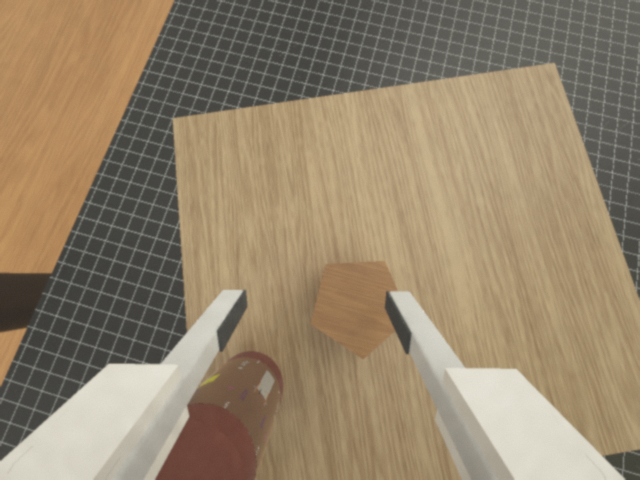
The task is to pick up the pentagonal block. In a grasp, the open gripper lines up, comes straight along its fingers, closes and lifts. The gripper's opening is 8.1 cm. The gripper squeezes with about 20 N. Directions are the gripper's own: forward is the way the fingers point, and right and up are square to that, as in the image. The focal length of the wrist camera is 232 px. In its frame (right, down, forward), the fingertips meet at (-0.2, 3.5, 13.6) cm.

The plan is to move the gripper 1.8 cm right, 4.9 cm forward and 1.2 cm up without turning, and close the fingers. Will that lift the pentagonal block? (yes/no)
no

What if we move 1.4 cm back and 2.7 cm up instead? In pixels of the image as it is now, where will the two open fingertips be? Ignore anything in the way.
(234, 263) and (396, 265)

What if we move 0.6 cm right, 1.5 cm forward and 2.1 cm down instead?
(265, 313) and (385, 315)

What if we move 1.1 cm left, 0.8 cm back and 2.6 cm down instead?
(227, 344) and (365, 346)

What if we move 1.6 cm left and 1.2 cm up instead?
(217, 278) and (358, 280)
